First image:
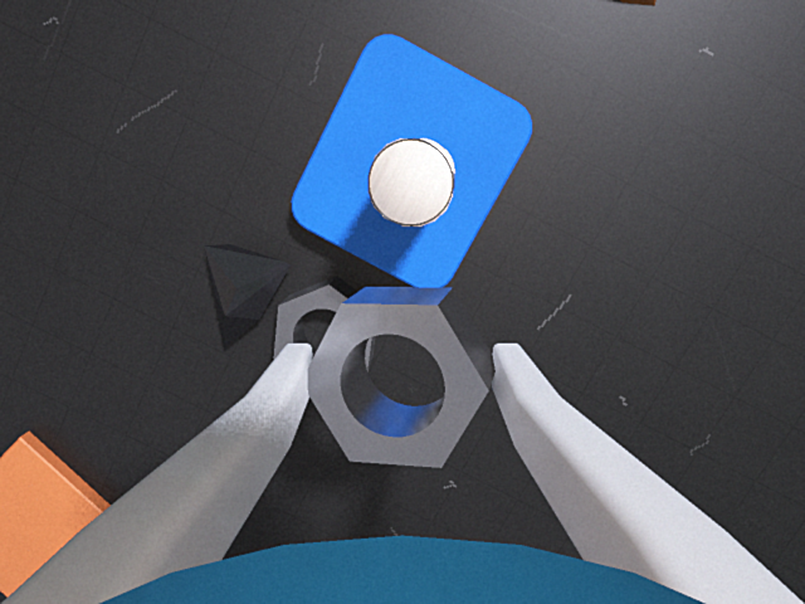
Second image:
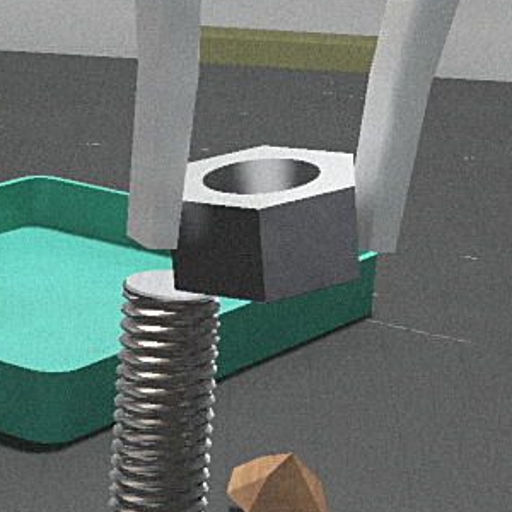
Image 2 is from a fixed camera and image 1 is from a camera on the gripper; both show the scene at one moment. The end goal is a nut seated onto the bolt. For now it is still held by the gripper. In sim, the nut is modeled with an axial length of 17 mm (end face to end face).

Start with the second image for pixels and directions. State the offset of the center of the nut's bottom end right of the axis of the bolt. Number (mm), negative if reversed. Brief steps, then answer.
Leading end at [268, 267], bolt at [172, 283]
Gap along the axis ≈ 13.4 mm
Pushed straight on, it lands at [262, 339]
Its miss has a component of 93.5 px right
Scale that way ≈ 5.37 px/mm
Offset = 93.5 / 5.37 = 17.4 mm
Answer: 17.4
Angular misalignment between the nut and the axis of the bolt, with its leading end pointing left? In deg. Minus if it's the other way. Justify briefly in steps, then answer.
Leading end at [268, 267]
10 mm back along its center line: [264, 214]
If it were straight, that would be at [272, 212]
The difference has a component of 8.5 px left
At about 5.72 px/mm, that's 8.5 / 5.72 = 1.5 mm
Its tail end leans asin(1.5 / 10) = 9° that way, so its leading end points right
Answer: -9
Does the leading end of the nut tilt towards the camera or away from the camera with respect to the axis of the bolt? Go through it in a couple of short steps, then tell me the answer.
If it were straight, the nut would be seen about 75° from end-on
It's seen about 70° from end-on
Its tail end leans 75 - 70 = 5° towards the camera, so its leading end points away from the camera
Answer: away
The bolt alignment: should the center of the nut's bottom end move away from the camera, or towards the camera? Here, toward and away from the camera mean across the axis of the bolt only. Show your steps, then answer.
Leading end at [268, 267], bolt at [172, 283]
Gap along the axis ≈ 13.4 mm
Pushed straight on, it lands at [262, 339]
Its miss has a component of 49.5 px towards the camera
Scale that way ≈ 1.53 px/mm
Offset = 49.5 / 1.53 = 32.4 mm
Answer: away
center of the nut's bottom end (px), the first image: [411, 360]
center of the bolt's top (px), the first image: [410, 183]
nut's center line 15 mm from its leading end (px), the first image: [394, 383]
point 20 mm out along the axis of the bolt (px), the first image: [404, 188]
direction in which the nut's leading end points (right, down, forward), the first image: [0.23, -0.21, 0.95]
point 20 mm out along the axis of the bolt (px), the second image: [179, 183]
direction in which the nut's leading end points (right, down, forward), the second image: [0.11, 0.92, 0.37]
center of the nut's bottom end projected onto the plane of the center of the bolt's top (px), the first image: [414, 343]
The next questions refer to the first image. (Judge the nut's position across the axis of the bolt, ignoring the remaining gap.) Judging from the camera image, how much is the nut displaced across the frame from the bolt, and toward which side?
1.0 mm toward the right
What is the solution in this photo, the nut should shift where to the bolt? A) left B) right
A
